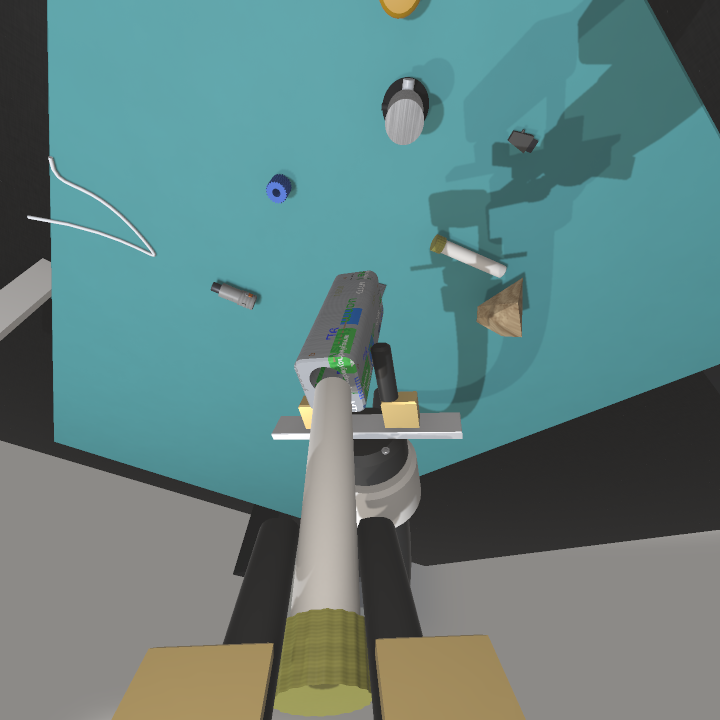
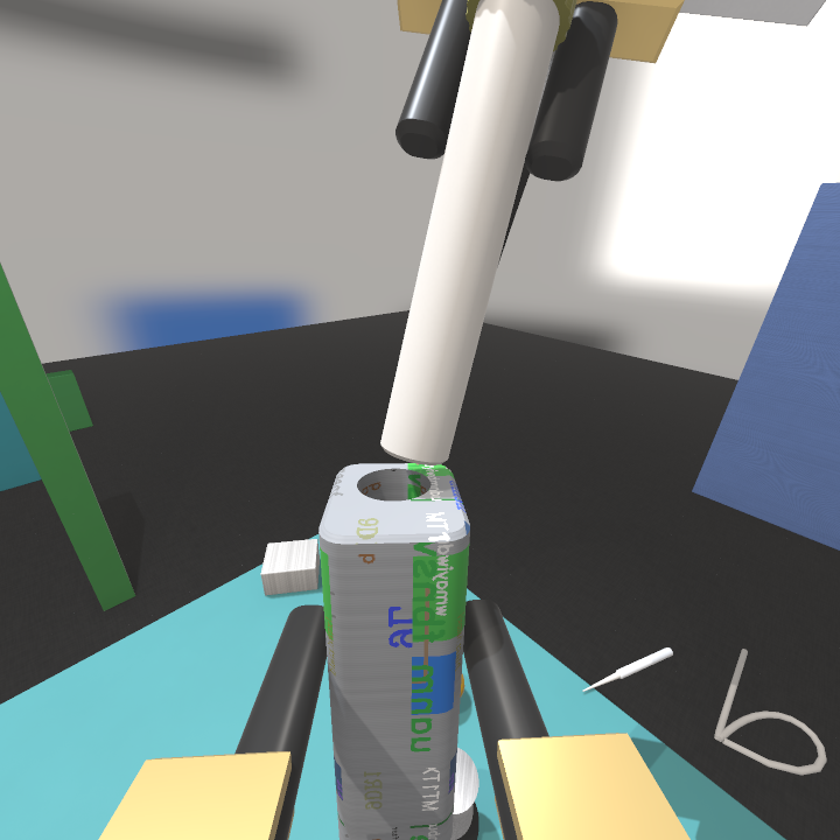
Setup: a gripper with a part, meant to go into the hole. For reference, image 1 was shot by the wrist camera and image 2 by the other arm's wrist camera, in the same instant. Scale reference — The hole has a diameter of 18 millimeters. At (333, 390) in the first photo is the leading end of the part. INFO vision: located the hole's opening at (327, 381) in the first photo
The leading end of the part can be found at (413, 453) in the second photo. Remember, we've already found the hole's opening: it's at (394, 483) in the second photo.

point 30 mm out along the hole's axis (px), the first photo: (311, 429)
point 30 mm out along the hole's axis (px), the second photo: (393, 360)
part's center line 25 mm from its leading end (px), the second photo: (438, 351)
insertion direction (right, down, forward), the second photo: [-0.02, 0.96, 0.29]
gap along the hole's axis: 7.5 mm
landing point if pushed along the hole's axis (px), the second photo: (413, 481)
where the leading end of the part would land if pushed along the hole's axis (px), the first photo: (336, 379)
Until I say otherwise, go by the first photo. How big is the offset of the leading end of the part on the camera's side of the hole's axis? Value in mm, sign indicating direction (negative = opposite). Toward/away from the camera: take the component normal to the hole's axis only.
+2.8
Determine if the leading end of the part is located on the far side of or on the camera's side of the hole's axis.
camera's side
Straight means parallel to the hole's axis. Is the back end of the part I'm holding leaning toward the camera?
Yes.
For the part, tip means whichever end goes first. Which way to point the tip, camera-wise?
Toward the camera.
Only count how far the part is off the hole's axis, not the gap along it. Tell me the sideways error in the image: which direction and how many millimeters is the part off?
Right, 3.9 mm
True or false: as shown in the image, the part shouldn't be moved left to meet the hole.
False
